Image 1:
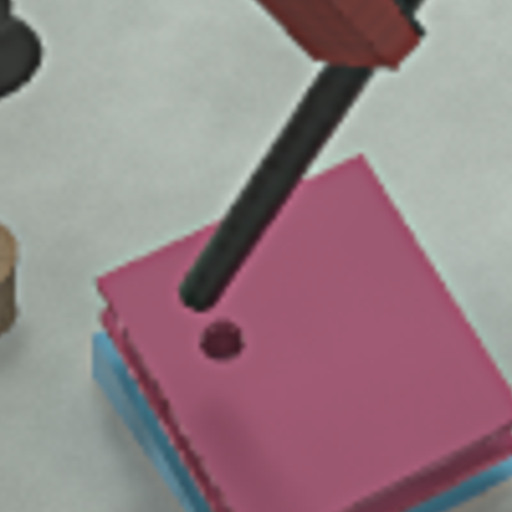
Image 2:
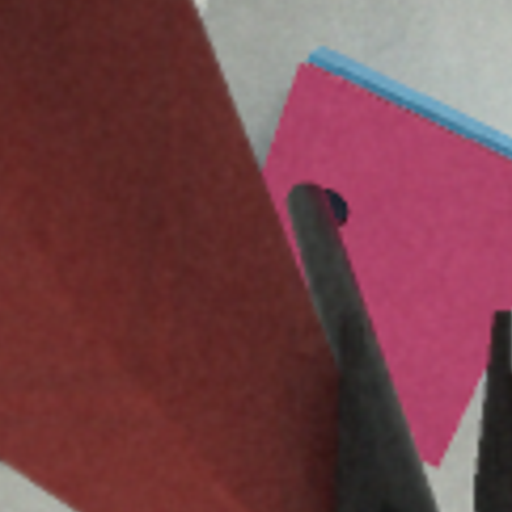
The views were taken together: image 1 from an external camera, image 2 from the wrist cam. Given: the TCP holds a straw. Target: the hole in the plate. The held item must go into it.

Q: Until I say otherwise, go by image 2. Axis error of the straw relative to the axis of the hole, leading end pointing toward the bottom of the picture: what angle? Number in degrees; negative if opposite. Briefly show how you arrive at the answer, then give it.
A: Leading end at [307, 203]
50 mm back along its center line: [340, 308]
If it were straight, that would be at [275, 242]
The difference has a component of 69.3 px toward the bottom of the picture
At about 6.43 px/mm, that's 69.3 / 6.43 = 10.8 mm
Its rear end leans asin(10.8 / 50) = 12° that way, so its leading end points toward the top of the picture
Answer: -12
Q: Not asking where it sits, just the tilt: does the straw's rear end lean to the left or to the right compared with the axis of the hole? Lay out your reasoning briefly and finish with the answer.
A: Leading end at [307, 203]
50 mm back along its center line: [340, 308]
If it were straight, that would be at [275, 242]
The difference has a component of 60.2 px to the right
At about 6.29 px/mm, that's 60.2 / 6.29 = 9.6 mm
Its rear end leans asin(9.6 / 50) = 11° that way, so its leading end points to the left
Answer: Right
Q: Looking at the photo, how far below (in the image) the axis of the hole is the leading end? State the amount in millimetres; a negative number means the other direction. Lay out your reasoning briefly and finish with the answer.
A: Leading end at [307, 203], hole at [326, 211]
Gap along the axis ≈ 21.0 mm
Pushed straight in, it lands at [317, 191]
Its miss has a component of 20.8 px toward the top of the picture
Scale that way ≈ 4.88 px/mm
Offset = 20.8 / 4.88 = 4.3 mm
Answer: -4.3
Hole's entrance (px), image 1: [222, 340]
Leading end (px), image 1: [198, 293]
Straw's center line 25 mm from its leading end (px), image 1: [234, 239]
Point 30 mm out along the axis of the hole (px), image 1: [221, 279]
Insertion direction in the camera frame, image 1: [-0.19, 0.45, 0.87]
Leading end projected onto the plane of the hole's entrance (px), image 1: [199, 336]
